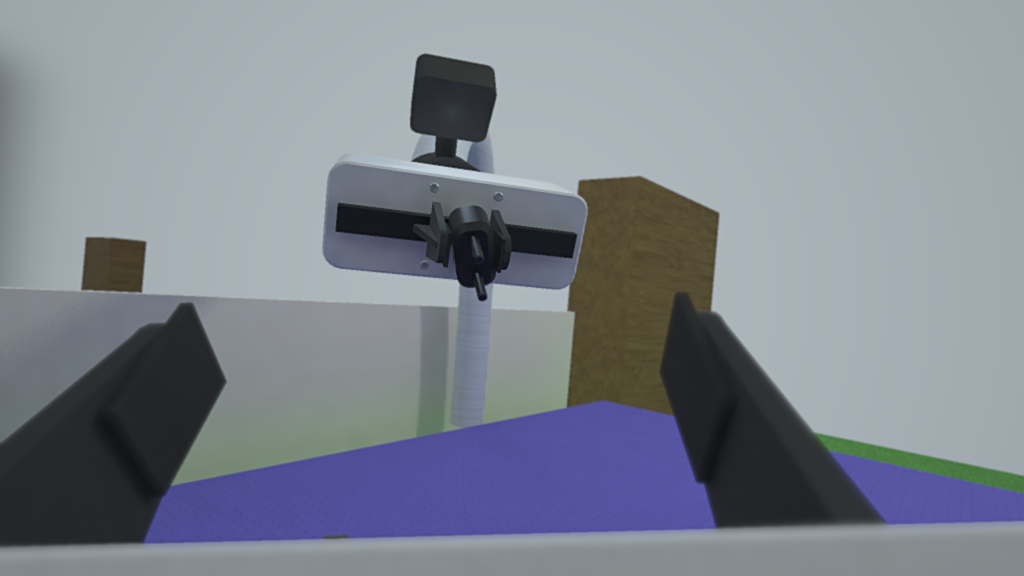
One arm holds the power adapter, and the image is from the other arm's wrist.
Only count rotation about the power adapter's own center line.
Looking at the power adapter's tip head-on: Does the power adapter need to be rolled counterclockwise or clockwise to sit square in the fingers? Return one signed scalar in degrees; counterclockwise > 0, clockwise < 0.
-16
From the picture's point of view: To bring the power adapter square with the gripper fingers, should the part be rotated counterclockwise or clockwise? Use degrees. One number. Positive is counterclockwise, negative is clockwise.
-16
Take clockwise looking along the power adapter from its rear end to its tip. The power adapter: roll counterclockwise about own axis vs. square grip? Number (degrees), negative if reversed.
-16
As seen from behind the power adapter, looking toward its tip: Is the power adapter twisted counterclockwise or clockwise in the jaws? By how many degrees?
clockwise, 16°
